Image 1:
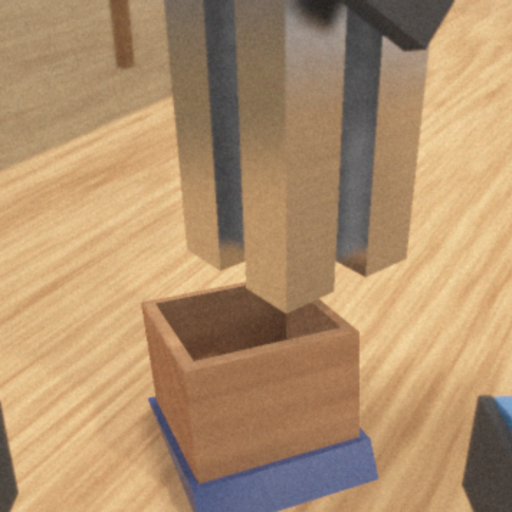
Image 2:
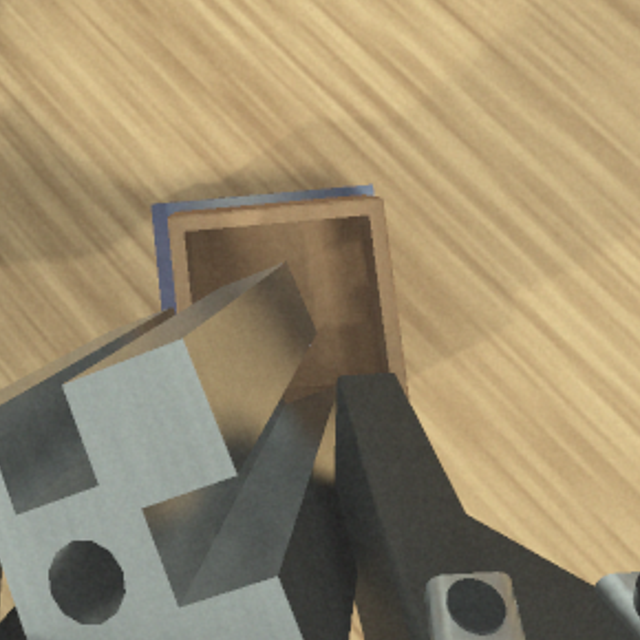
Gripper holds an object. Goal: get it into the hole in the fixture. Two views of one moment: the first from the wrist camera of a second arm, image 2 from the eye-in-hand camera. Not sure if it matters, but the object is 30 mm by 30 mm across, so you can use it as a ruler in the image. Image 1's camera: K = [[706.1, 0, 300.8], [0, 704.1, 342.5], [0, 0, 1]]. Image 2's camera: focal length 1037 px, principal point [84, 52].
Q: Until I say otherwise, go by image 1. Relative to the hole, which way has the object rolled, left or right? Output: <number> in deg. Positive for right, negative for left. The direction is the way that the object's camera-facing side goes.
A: +17
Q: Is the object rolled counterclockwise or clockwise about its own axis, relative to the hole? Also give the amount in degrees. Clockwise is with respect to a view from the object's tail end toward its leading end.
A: counterclockwise, 17°
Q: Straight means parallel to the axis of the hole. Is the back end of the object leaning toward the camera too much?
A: Yes
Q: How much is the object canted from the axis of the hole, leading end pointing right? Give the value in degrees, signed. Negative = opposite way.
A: -2
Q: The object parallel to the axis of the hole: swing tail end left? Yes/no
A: yes
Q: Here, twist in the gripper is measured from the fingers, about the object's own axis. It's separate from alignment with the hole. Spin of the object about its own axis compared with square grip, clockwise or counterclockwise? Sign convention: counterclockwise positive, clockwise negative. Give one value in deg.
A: +18
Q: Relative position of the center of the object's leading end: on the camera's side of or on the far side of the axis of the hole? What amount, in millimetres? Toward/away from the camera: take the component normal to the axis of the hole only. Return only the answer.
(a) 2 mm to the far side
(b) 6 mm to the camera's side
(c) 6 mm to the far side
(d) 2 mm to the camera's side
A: b
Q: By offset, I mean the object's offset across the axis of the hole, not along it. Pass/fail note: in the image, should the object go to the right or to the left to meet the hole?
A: To the left
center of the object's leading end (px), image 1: [295, 254]
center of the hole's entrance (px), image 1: [243, 314]
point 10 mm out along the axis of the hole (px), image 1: [240, 269]
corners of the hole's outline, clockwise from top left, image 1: [155, 303], [283, 278], [341, 327], [193, 361]
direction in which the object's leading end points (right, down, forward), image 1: [-0.01, 0.82, 0.58]
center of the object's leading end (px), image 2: [234, 392]
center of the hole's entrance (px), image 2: [286, 316]
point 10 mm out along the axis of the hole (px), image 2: [289, 325]
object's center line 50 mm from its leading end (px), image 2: [158, 490]
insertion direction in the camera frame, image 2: [0.15, 0.11, 0.98]
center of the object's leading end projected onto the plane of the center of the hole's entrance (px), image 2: [234, 374]
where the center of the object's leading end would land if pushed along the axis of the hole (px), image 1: [298, 323]
